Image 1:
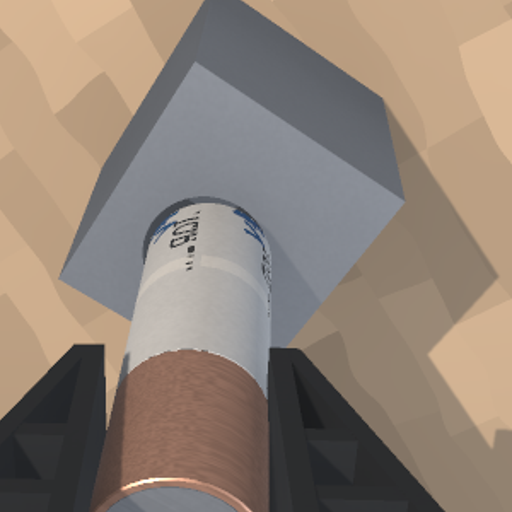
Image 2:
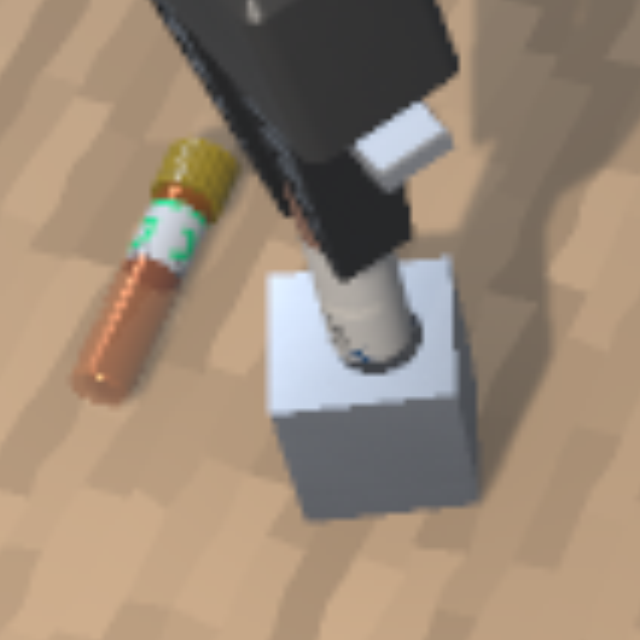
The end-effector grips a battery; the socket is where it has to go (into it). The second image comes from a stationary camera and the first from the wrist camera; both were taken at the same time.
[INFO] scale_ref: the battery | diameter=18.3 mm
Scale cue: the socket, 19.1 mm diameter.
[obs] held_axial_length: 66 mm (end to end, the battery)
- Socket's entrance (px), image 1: (205,256)
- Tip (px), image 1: (209,260)
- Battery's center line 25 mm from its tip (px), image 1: (199,346)
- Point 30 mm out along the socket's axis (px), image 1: (189,359)
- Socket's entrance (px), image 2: (378,337)
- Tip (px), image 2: (371,329)
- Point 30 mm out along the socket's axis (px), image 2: (358,258)
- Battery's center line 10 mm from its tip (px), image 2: (364,303)
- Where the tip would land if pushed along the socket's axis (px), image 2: (373,337)
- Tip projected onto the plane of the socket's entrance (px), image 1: (210,250)
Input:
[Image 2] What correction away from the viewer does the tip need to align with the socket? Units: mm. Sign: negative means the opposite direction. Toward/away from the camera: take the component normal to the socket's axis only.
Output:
-0.4
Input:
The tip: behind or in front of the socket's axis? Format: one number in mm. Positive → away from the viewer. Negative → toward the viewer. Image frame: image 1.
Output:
-1.0
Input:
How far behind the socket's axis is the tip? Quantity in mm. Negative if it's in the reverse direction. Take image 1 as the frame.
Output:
-1.0
